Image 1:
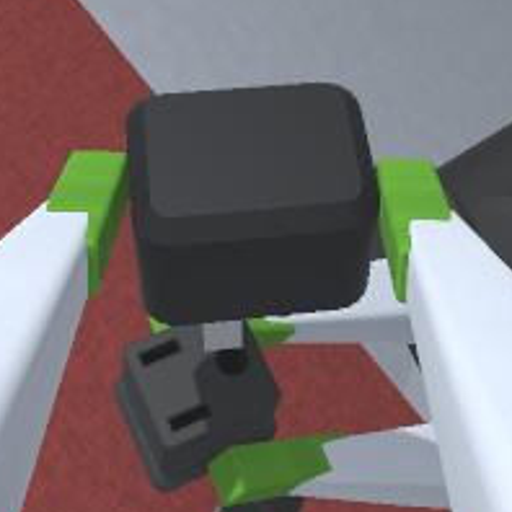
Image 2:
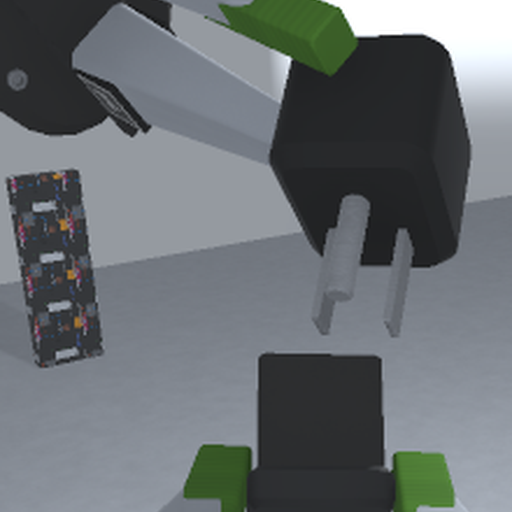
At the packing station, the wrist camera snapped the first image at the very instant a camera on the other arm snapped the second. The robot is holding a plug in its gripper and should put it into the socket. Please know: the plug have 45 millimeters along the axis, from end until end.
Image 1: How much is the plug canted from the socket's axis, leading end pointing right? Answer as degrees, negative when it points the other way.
6

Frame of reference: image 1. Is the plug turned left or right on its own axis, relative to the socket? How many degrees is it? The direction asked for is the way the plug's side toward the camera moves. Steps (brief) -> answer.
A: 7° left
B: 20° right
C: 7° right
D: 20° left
Across its leading end, its midline runs from (201, 316) to (295, 306)
Matched to the socket, that would run from (205, 329) to (290, 293)
So it's rolled about 20° left
=> D

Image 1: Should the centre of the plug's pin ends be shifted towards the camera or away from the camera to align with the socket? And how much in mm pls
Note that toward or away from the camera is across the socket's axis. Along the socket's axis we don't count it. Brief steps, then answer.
Image 1: leading end at (248, 311), socket at (202, 372)
Image 2: leading end at (347, 314), socket at (316, 380)
Let g be the gap along the axis, d the offset away from image 1's camera, and s the offset to the right in image 1
s ≈ 5.8 mm
In image 1 it looks 11.5 mm out along the axis: 0.32 g + 0.95 d - 0.04 s = 11.5
In image 2 it looks 11.0 mm out along the axis: 0.92 g + 0.21 d + 0.33 s = 11.0
Solving: g = 7.6 mm, d = 9.8 mm
=> towards, 9.8 mm

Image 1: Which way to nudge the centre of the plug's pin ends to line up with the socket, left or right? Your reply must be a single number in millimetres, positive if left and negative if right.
5.8

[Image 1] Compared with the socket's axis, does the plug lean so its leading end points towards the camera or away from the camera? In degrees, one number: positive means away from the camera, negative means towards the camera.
-8

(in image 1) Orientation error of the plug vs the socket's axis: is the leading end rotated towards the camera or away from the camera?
towards

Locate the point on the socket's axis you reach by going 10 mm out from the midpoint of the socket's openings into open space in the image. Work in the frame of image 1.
(205, 352)

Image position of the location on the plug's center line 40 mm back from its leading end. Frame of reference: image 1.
(250, 170)

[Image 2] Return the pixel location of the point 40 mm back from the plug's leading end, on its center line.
(383, 119)

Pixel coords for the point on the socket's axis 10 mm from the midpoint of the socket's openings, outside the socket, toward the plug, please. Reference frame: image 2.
(316, 328)

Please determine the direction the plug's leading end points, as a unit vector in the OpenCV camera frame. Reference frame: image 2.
[-0.16, 0.92, -0.37]

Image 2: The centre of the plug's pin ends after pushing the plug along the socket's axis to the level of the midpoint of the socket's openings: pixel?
(348, 355)

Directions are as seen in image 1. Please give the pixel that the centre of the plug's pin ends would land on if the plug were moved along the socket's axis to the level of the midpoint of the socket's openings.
(244, 327)

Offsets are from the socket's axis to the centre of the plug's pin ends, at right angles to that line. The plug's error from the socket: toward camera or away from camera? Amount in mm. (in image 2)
Toward camera, 10.1 mm.

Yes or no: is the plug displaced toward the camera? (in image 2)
Yes
